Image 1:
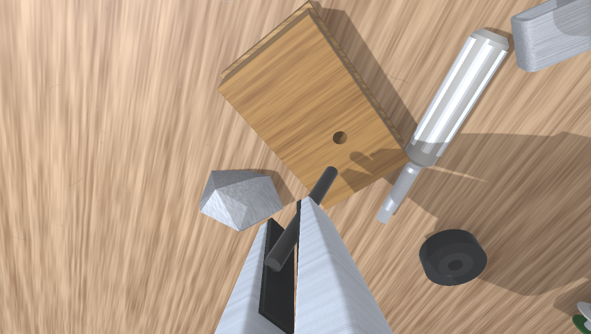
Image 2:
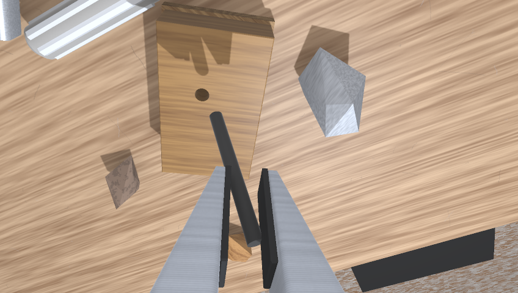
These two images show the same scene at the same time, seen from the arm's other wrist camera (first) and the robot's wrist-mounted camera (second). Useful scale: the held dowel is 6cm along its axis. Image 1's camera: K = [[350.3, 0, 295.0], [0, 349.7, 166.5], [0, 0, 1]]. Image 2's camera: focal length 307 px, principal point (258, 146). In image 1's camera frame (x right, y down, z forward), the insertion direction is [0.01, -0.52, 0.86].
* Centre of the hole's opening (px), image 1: (339, 137)
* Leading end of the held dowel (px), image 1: (331, 171)
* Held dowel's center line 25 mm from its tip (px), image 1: (311, 203)
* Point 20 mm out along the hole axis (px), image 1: (344, 158)
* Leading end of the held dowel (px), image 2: (215, 115)
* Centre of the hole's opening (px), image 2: (202, 95)
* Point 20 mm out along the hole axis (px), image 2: (197, 115)
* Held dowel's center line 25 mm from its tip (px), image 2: (229, 160)
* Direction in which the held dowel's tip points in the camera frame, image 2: [-0.30, -0.77, 0.57]
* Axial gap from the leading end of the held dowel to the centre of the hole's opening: 21 mm
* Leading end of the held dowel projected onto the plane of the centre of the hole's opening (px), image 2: (218, 93)
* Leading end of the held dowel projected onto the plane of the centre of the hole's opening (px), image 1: (328, 149)

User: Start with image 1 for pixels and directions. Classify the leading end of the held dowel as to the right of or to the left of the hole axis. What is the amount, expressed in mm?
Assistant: 7 mm left

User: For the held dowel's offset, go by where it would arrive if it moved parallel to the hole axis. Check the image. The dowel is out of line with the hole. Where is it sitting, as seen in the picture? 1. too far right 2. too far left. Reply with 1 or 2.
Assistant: 2

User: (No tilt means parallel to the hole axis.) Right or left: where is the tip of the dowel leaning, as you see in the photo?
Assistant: right

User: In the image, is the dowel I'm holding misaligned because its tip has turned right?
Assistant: Yes

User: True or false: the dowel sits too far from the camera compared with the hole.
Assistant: True

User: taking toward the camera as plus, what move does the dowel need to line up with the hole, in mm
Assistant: +5 mm

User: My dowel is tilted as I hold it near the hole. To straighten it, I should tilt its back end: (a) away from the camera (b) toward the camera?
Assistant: a

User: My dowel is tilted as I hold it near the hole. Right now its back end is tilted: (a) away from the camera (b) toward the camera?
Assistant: b

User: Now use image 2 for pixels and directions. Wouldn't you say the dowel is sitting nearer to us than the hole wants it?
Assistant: Yes
